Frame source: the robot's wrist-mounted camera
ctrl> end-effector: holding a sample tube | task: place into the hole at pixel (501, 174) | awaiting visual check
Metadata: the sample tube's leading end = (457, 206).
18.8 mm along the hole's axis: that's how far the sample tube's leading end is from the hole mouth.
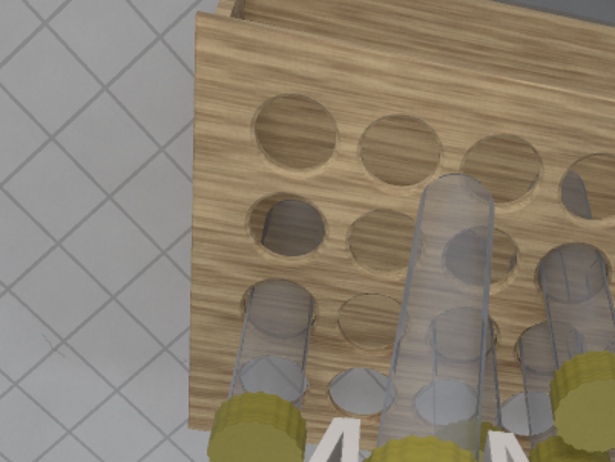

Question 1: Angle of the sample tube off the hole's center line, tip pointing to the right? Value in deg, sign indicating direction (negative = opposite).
5
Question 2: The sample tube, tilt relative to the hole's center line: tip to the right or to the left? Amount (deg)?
Right, 5°
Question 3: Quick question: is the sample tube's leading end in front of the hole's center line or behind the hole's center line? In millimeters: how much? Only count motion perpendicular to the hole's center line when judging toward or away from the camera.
In front, 3.7 mm
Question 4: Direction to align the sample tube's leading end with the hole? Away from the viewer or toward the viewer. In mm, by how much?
Away, 3.7 mm
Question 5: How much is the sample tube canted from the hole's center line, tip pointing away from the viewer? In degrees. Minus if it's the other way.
1
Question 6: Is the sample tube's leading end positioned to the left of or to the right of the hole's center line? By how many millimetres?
Left, 9.8 mm
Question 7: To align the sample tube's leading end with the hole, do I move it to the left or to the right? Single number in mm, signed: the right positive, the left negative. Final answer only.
9.8
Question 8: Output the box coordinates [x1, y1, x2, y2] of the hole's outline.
[463, 138, 539, 209]
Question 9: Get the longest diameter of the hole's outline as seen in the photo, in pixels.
77 px
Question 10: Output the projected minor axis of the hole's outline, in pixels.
71 px
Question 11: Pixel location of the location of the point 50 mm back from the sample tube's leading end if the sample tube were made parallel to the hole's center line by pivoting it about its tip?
(465, 355)
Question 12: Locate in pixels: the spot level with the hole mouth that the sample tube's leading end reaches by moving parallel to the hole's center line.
(454, 162)
